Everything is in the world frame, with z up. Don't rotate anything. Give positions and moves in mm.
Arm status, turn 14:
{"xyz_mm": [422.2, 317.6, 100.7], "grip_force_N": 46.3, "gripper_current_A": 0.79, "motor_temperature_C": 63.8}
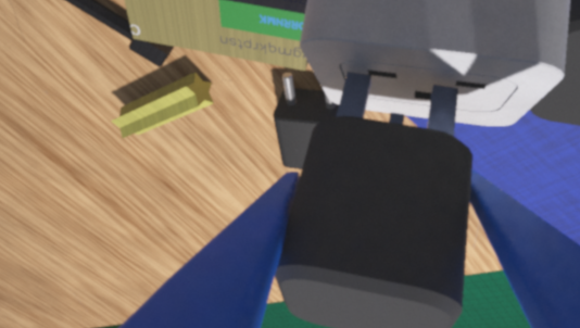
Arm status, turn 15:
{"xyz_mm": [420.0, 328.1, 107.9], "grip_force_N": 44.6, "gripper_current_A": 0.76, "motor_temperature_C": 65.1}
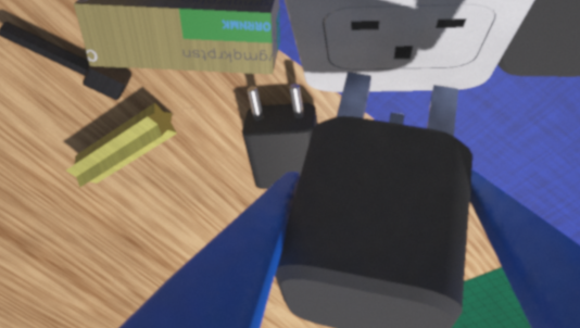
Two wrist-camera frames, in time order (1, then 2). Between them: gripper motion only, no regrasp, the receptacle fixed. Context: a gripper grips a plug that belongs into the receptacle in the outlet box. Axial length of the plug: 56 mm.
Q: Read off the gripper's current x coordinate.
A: 420.0 mm
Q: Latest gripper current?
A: 0.76 A
